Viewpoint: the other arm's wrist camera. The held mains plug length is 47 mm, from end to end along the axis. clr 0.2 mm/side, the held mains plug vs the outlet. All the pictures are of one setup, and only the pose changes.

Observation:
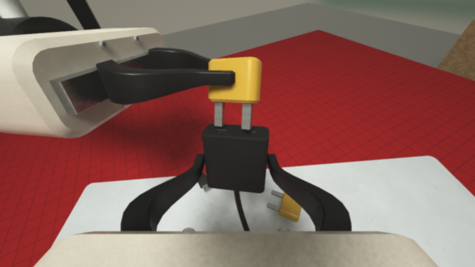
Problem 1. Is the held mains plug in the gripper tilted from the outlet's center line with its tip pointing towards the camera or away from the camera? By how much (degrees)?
Towards, 18°
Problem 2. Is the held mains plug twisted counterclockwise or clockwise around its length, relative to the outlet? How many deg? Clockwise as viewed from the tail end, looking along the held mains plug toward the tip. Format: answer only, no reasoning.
Clockwise, 16°
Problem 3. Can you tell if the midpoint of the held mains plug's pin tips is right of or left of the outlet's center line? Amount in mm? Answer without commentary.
Left, 2.0 mm
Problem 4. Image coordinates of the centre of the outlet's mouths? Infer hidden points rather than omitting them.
[235, 131]
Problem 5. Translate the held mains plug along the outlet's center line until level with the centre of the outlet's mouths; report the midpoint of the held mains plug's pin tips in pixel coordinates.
[232, 131]
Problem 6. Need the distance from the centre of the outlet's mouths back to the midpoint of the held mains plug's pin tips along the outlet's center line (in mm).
3.1 mm

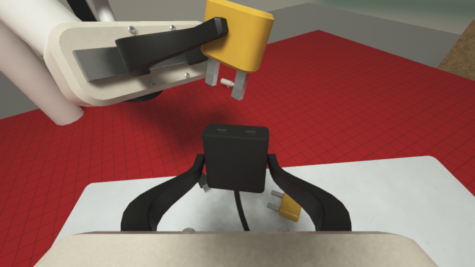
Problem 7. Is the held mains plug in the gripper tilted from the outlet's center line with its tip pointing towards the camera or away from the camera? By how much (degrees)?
Away, 8°
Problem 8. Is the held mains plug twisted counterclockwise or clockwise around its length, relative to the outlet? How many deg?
Clockwise, 26°
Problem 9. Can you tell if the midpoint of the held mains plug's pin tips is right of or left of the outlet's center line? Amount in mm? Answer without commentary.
Left, 7.7 mm
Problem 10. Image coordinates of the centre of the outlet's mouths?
[235, 131]
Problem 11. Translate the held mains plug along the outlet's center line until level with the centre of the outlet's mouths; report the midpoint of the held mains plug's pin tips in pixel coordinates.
[224, 133]
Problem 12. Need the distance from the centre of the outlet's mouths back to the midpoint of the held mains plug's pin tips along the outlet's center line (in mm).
30.9 mm

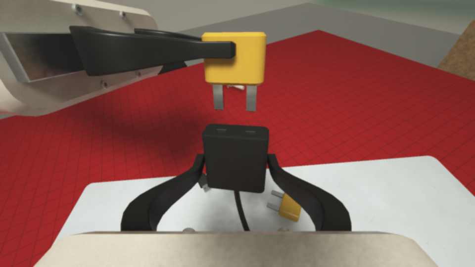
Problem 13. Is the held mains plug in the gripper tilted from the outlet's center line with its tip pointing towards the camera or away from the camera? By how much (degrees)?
0°
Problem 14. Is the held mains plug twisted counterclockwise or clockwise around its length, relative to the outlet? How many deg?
0°
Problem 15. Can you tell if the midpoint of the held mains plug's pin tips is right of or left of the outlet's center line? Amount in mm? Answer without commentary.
0.0 mm
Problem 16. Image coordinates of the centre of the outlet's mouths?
[235, 131]
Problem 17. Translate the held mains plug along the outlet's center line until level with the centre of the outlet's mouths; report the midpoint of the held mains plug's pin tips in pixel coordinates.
[235, 131]
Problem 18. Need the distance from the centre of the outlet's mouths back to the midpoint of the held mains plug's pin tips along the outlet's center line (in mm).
17.2 mm
